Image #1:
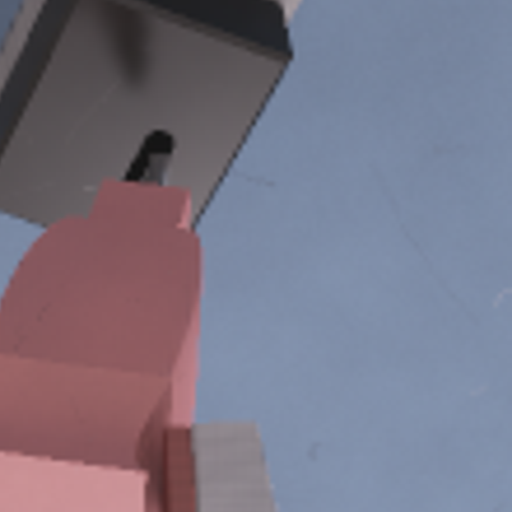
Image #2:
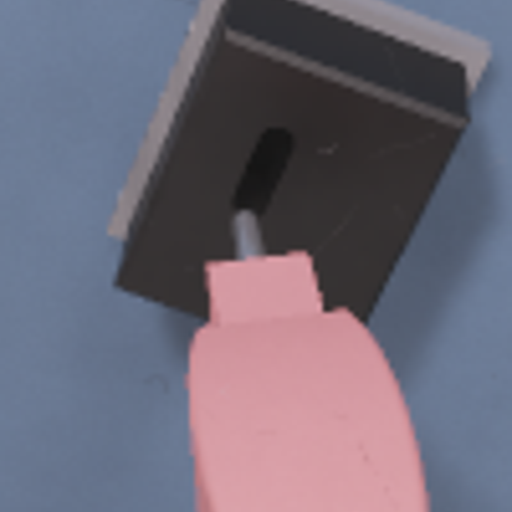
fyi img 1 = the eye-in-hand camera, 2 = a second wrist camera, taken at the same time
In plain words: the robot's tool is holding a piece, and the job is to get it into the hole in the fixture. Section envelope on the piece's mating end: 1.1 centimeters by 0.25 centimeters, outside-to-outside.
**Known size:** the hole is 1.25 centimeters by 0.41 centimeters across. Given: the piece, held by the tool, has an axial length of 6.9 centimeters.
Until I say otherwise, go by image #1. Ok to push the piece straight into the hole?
No. Tilt the piece's tail end 11 deg right and 7 deg away from the camera, pivoting on its tip. Roll it 23 deg clockwise, as seen from its tail end. Shift the piece 1.6 mm left and 3.6 mm away from the camera. Then push it straight in.
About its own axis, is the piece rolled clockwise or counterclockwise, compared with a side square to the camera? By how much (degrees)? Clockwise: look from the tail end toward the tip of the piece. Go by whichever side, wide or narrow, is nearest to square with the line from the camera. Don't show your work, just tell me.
14 deg counterclockwise
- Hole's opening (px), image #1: (145, 168)
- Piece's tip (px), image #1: (159, 190)
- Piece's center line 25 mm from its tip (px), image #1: (121, 301)
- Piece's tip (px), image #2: (246, 249)
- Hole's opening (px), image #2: (263, 173)
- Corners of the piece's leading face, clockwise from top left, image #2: (233, 212), (255, 210), (258, 284), (236, 286)
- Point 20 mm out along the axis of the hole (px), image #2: (250, 271)
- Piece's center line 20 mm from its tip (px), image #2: (274, 371)
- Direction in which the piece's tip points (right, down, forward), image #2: [-0.21, -0.48, 0.85]
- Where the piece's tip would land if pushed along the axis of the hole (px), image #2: (252, 201)
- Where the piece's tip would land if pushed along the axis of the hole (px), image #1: (156, 144)
